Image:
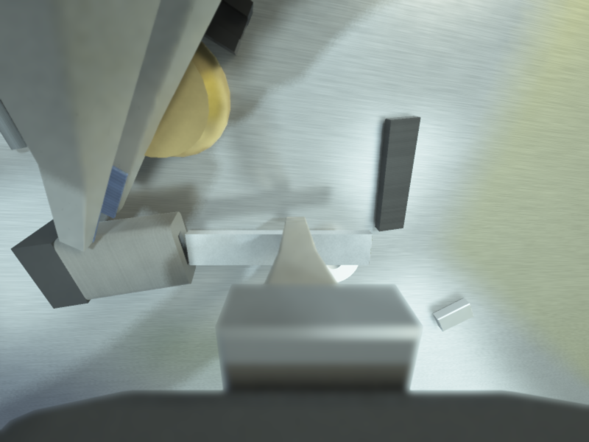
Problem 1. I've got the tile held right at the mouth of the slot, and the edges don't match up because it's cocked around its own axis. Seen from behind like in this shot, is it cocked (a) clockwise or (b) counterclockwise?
a

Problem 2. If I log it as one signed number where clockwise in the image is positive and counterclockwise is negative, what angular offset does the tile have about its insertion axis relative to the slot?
9°

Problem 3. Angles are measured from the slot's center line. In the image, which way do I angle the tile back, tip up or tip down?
Tip down

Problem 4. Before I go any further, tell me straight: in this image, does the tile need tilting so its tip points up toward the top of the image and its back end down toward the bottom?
No

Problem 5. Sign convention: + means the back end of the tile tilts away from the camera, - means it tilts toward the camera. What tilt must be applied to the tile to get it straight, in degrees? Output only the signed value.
+5

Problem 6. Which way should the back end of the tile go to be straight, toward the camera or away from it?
Away from the camera, by 5°.

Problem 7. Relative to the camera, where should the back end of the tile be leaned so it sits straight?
Away from the camera
